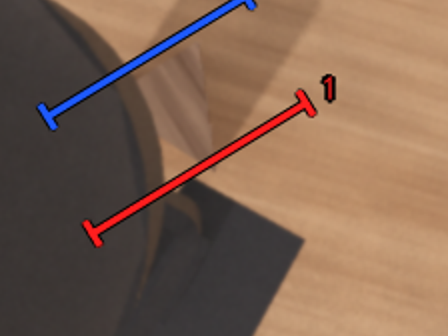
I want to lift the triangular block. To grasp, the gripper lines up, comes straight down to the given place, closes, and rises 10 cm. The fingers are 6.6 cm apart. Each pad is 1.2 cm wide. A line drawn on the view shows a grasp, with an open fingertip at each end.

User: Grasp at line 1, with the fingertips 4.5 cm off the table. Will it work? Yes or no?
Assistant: No
